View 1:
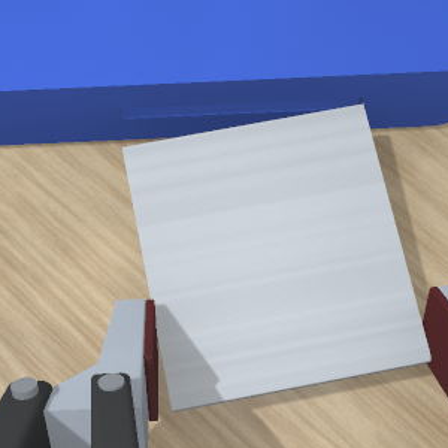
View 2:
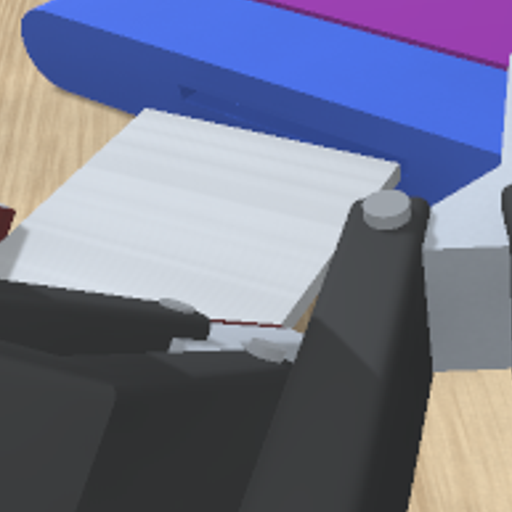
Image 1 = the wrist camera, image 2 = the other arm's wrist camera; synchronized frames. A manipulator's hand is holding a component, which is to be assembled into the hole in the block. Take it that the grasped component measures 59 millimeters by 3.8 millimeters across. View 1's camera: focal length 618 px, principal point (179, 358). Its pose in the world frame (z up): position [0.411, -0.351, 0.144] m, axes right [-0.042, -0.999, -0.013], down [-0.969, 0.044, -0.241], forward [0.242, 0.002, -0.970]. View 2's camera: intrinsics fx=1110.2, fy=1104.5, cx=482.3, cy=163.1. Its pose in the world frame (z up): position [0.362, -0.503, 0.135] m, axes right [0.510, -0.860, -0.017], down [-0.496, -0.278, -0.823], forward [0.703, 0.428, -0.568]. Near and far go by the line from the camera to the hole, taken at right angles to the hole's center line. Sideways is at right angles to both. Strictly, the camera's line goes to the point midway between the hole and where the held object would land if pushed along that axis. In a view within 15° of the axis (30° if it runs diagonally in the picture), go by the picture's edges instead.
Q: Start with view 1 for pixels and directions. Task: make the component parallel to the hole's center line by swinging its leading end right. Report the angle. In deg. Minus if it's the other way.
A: 8
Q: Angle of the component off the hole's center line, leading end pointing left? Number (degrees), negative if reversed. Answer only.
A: 8
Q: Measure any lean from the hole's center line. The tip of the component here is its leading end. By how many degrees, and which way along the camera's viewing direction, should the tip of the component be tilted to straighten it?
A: 5° away from the camera
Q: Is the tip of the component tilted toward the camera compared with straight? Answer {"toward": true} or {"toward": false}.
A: {"toward": true}
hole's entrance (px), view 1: (240, 108)
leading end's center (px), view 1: (242, 129)
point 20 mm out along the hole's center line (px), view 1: (246, 182)
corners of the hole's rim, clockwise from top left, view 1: (118, 108), (364, 97), (359, 108), (120, 118)
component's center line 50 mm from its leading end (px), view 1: (287, 327)
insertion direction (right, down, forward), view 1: [-0.04, -0.97, 0.24]
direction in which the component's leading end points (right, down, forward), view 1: [-0.19, -0.97, 0.17]
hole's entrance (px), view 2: (287, 128)
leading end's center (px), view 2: (269, 141)
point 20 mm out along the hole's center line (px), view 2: (222, 177)
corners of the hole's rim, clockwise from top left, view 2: (178, 84), (406, 159), (408, 177), (182, 100)
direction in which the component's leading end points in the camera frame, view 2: [0.38, -0.59, 0.72]
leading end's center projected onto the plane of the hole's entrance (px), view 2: (287, 127)
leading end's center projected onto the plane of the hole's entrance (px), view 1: (240, 108)
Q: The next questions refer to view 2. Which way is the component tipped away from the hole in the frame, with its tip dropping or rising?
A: rising
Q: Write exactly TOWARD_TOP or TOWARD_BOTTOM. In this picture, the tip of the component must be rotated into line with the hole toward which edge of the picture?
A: TOWARD_BOTTOM
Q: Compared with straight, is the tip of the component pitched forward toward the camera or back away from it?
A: The tip is pitched back away from the camera.
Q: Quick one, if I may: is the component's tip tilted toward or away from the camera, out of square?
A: Away
